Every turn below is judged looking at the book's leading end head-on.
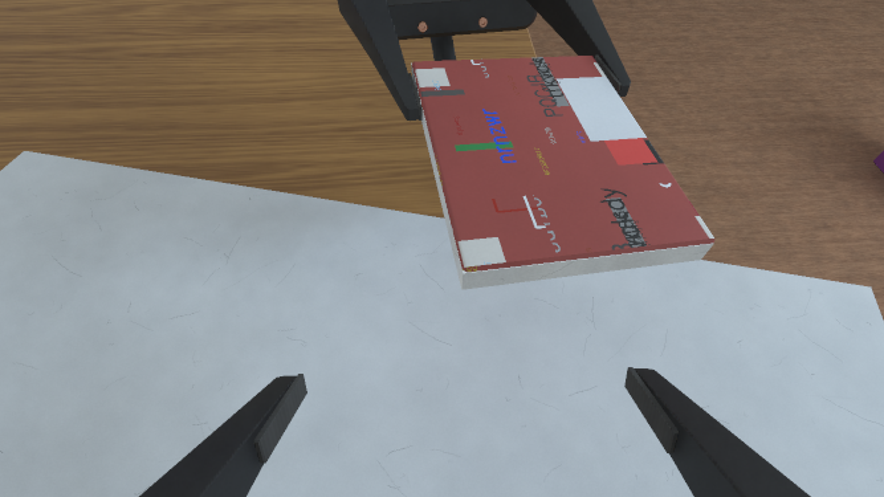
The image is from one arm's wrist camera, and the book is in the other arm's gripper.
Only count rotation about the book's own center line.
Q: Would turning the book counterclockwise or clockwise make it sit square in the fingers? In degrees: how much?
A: Counterclockwise, 1.9 degrees

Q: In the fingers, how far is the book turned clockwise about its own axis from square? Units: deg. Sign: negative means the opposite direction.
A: 1.9
